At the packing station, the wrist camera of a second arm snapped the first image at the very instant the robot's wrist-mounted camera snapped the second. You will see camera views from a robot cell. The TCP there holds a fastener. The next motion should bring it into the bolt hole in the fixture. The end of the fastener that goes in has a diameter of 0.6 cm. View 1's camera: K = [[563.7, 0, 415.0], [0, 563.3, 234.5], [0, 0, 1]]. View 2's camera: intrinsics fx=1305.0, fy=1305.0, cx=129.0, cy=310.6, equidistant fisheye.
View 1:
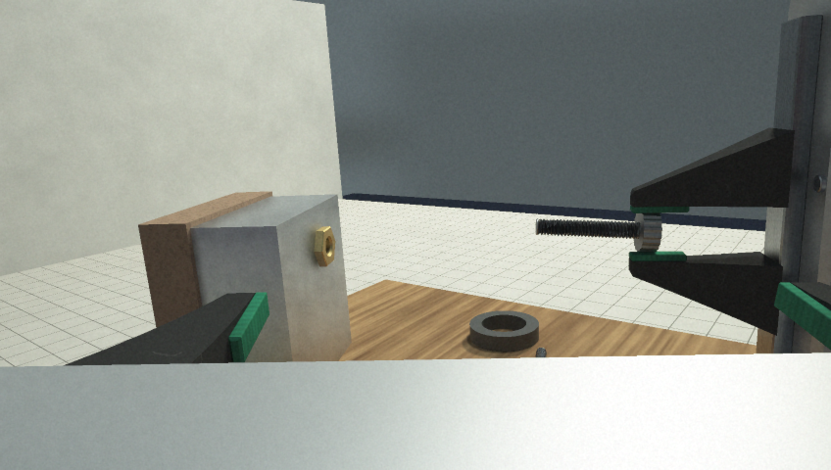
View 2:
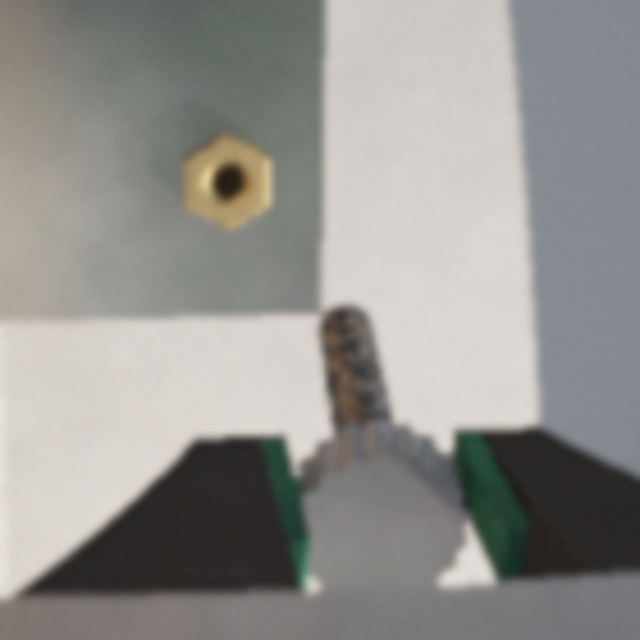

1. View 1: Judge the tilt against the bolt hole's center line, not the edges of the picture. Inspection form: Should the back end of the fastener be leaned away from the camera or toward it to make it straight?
The back end should be leaned 3° toward the camera.
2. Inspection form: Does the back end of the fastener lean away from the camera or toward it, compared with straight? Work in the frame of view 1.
The back end leans 3° away from the camera.
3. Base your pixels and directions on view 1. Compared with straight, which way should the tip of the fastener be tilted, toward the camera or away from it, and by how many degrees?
Away from the camera, 3°
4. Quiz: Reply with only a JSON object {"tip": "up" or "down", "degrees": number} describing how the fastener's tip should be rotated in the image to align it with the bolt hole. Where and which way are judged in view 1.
{"tip": "down", "degrees": 3}
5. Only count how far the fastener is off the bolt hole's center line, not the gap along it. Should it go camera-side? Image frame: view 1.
No.
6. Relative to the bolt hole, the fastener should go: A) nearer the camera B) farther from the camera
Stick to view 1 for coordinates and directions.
B
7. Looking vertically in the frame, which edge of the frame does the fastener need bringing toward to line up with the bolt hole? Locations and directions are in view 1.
The bottom edge
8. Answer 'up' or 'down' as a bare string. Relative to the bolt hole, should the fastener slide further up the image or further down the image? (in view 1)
down
